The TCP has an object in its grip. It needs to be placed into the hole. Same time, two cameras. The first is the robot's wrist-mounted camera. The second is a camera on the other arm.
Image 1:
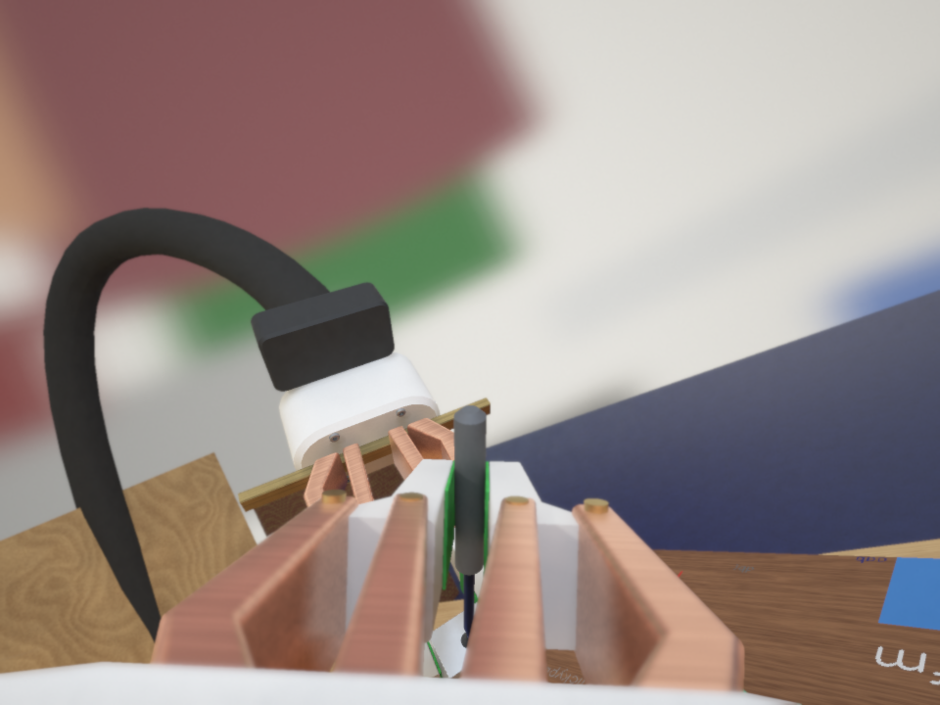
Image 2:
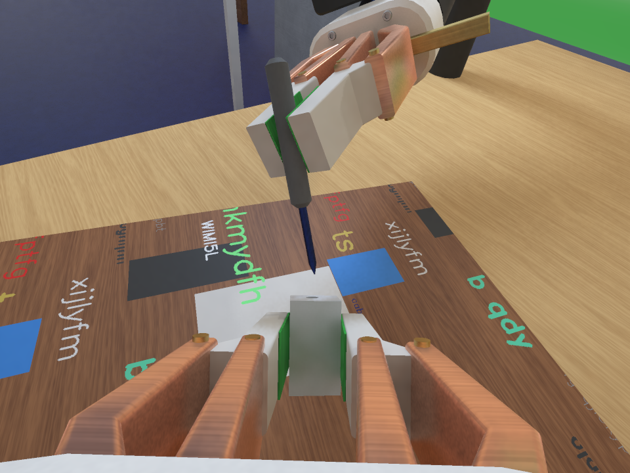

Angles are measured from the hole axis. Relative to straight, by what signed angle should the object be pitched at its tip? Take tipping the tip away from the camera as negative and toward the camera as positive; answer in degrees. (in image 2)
+18°
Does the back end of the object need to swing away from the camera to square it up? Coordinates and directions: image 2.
Yes
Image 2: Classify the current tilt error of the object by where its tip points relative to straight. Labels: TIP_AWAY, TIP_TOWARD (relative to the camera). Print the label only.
TIP_AWAY
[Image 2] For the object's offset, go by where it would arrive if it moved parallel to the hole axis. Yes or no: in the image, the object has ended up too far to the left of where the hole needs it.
No
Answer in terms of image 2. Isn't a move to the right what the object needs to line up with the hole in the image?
No
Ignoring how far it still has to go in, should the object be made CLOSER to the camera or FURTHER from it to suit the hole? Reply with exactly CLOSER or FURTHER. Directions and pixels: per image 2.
CLOSER
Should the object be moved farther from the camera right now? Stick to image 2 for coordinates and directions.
No
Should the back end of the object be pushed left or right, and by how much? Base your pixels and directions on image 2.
Right, 10°
